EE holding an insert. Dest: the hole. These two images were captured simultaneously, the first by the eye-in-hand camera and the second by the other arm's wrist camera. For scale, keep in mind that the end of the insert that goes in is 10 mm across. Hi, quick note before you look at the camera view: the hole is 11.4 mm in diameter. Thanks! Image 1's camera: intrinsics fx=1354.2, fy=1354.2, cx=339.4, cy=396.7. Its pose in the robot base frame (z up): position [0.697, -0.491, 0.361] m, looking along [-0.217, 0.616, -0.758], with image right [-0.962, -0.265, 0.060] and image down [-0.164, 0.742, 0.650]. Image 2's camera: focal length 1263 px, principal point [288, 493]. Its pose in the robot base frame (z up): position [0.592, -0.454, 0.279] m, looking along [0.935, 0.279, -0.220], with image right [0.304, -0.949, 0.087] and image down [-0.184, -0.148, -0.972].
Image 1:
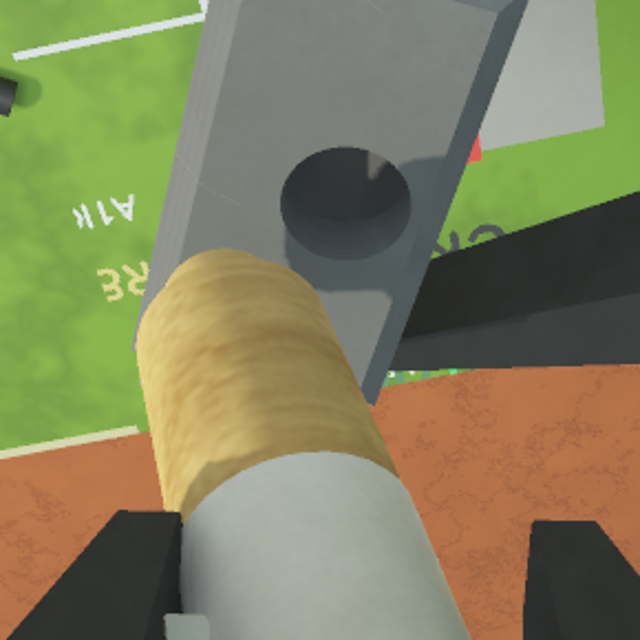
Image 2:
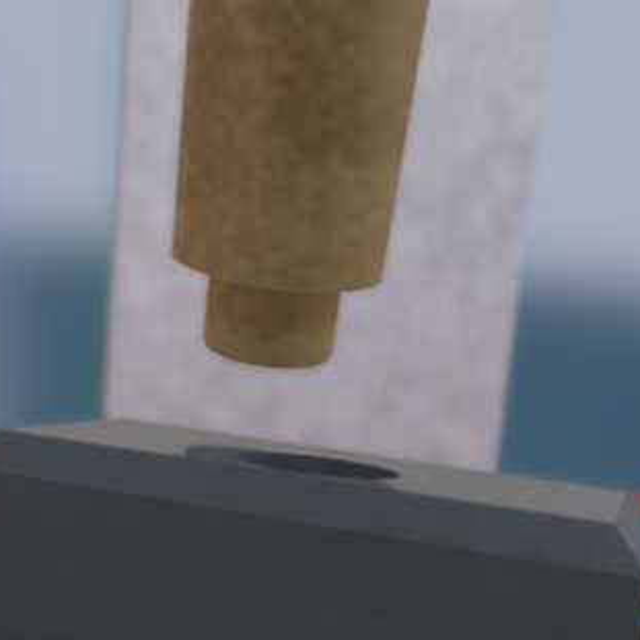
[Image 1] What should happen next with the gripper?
Tilt the insert's back end 15 degrees left and 3 degrees farther from the camera, pivoting on its tip. Shift the insert 10.0 mm right and 6.0 mm closer to the camera. Then guide it straight in.
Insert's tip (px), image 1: [219, 296]
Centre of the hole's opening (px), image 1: [345, 205]
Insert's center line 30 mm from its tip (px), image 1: [294, 536]
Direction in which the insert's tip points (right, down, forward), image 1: [-0.24, -0.60, 0.76]
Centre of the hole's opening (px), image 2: [317, 465]
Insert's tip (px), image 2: [267, 349]
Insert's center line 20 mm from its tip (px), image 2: [300, 73]
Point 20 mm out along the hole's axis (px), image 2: [354, 166]
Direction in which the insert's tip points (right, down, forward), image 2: [-0.12, 0.91, 0.39]
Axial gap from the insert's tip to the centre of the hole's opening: 7.1 mm
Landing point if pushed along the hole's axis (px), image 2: [256, 442]
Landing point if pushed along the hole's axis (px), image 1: [226, 250]

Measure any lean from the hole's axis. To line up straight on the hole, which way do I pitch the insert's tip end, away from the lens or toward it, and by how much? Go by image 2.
Toward the lens, 15°
